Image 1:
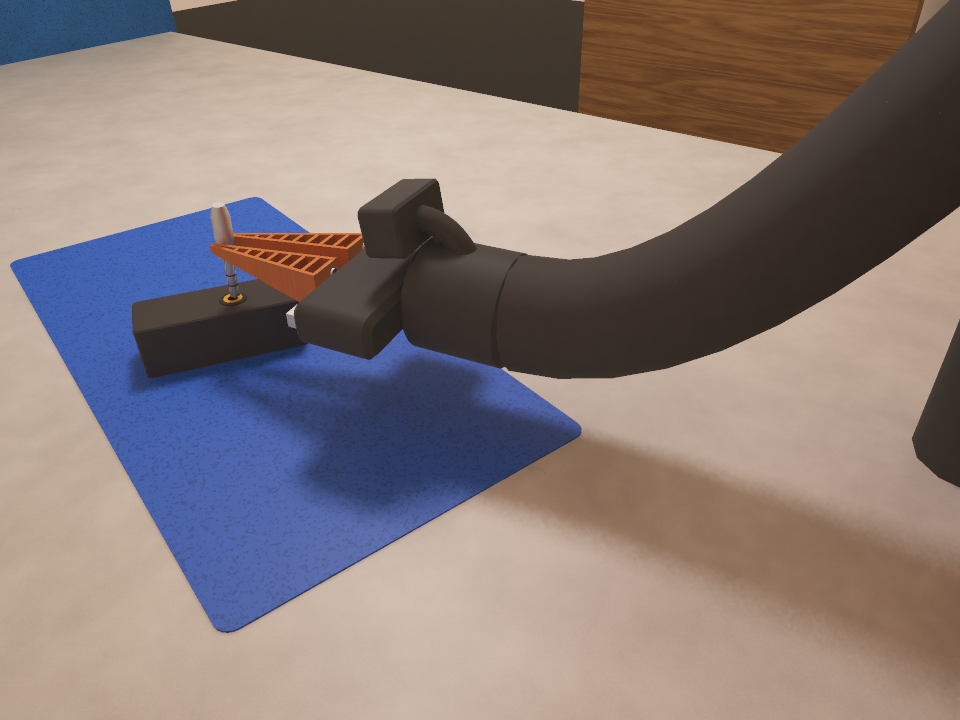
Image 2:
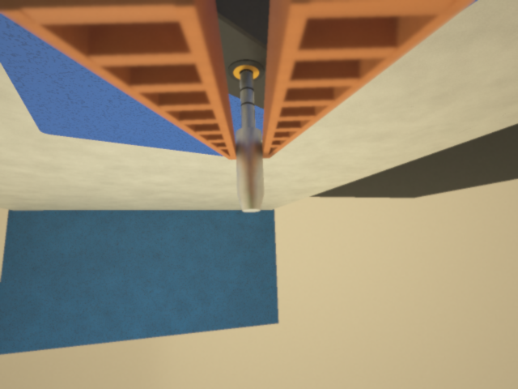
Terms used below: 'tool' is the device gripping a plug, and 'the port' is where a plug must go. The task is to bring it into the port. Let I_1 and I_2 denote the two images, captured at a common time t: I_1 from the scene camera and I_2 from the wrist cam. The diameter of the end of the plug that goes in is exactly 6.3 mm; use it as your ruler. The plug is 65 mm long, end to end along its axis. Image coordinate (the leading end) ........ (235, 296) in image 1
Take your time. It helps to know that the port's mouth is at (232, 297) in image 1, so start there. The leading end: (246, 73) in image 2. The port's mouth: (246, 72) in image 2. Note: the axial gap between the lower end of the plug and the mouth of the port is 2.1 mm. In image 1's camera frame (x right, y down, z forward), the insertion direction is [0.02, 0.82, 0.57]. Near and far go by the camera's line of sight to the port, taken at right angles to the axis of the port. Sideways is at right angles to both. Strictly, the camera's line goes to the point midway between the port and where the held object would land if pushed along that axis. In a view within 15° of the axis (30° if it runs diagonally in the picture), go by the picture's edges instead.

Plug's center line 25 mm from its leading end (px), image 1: (228, 262)
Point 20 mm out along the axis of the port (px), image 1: (226, 271)
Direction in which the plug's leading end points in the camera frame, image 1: [-0.04, 0.80, 0.60]
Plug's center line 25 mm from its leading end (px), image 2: (248, 122)
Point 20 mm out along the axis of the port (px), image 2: (247, 112)
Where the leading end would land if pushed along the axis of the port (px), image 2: (246, 69)
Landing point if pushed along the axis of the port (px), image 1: (235, 298)

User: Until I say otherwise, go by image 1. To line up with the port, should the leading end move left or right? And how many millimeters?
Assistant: Left, 1.8 mm

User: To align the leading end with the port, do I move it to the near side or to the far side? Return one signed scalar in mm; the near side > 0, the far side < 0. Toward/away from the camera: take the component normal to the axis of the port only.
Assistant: -2.0

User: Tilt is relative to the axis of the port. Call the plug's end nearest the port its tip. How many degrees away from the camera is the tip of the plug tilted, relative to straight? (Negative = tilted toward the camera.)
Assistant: 3.0°

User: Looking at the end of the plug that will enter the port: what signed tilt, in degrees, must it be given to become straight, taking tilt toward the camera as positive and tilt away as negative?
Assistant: 3.0°

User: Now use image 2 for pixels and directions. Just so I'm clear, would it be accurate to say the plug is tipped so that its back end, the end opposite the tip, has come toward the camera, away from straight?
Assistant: Yes

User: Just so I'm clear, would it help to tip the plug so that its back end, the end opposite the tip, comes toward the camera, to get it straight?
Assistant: No
